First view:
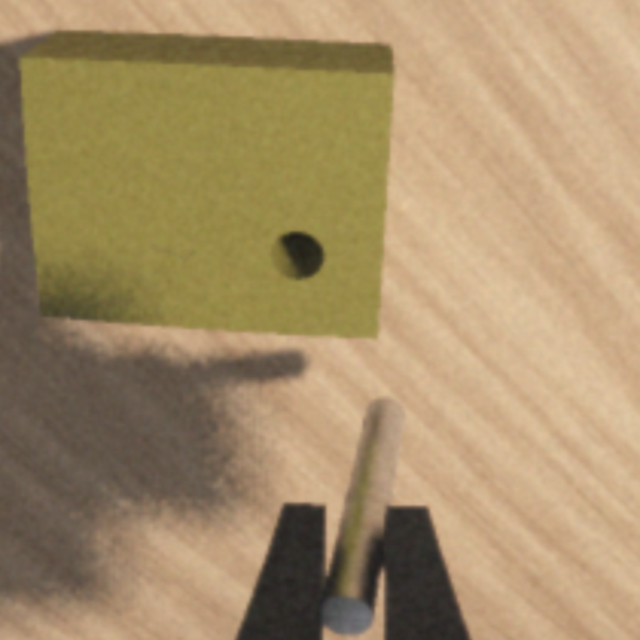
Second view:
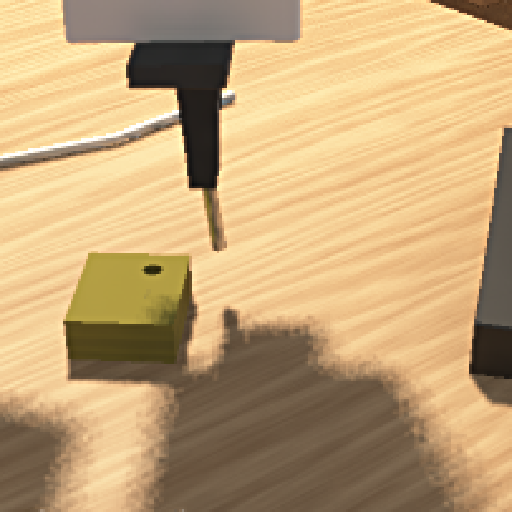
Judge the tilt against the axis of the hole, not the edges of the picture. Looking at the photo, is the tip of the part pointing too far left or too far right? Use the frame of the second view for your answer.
It's pointing too far right.

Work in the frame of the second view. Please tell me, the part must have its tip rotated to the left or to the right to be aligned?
To the left.

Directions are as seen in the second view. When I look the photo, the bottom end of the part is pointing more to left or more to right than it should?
right

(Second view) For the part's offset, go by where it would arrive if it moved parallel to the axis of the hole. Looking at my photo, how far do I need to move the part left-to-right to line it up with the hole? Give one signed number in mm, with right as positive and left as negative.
-18 mm

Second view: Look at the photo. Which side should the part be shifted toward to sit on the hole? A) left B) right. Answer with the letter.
A

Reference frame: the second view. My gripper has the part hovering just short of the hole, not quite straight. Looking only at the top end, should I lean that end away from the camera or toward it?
Away from the camera.

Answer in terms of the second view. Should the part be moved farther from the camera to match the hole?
No
